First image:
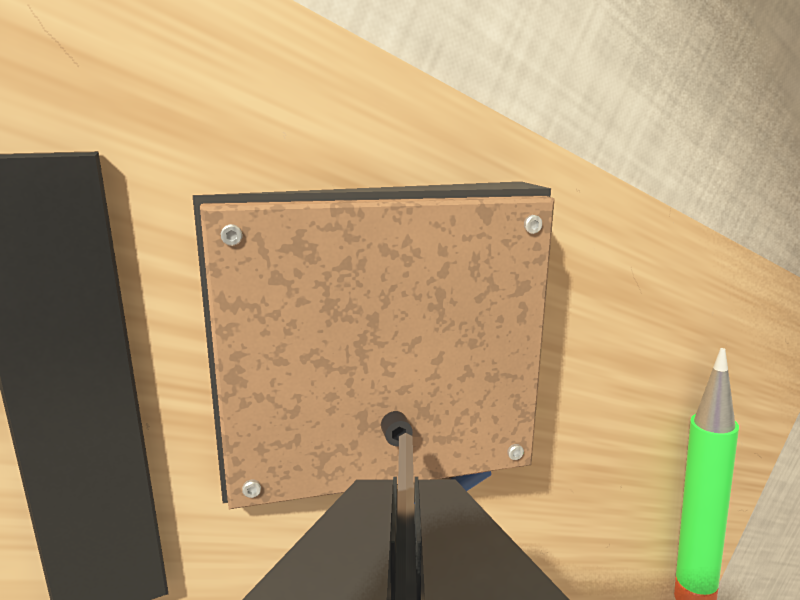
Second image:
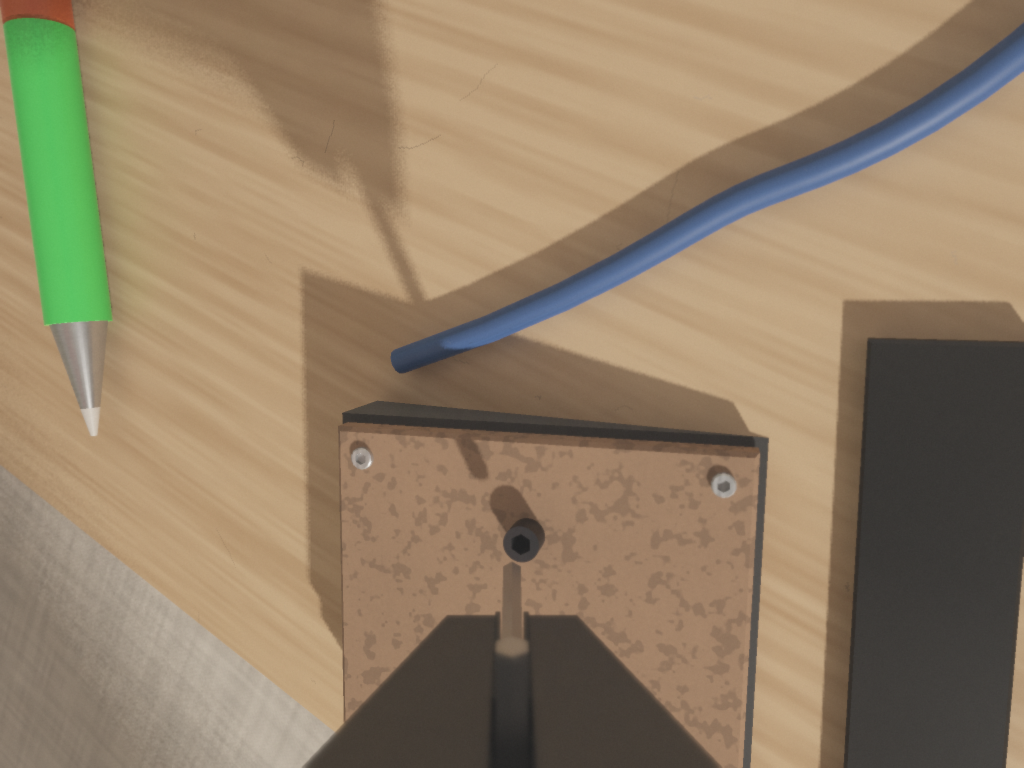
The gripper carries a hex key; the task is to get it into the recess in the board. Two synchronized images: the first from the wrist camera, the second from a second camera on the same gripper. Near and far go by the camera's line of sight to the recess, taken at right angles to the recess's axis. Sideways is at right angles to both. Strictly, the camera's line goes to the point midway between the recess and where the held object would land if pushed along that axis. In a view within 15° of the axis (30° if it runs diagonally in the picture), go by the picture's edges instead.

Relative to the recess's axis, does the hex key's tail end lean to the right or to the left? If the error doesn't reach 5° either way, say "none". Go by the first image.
left
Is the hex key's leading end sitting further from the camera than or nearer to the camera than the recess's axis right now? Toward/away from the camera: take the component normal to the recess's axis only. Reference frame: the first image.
nearer
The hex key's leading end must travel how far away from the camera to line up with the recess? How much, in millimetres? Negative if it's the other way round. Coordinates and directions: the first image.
+2.1
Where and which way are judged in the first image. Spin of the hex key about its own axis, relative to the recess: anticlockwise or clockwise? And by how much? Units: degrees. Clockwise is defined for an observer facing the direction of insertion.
0.0°
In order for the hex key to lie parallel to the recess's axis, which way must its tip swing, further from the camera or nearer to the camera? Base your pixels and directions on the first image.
nearer
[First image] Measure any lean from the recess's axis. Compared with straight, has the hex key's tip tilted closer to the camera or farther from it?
Farther from the camera.
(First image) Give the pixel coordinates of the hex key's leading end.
[405, 439]
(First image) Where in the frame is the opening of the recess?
[399, 433]
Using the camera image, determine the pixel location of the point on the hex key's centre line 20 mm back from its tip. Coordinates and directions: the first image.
[405, 488]
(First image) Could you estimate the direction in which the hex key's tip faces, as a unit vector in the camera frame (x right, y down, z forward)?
[0.00, -0.22, 0.98]
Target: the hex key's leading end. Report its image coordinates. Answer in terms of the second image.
[511, 570]
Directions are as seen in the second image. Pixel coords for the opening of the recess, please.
[520, 544]
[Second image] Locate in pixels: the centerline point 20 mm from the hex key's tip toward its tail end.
[511, 635]
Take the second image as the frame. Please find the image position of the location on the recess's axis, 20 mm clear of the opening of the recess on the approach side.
[487, 588]
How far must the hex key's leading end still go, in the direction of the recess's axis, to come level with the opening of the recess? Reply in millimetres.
6.4 mm
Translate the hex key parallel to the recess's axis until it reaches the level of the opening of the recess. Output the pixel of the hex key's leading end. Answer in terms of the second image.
[521, 557]
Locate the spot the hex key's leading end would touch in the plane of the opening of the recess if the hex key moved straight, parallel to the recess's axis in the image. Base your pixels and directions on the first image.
[398, 425]
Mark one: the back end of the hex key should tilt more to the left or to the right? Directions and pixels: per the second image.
left
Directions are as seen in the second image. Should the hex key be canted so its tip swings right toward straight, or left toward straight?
Right
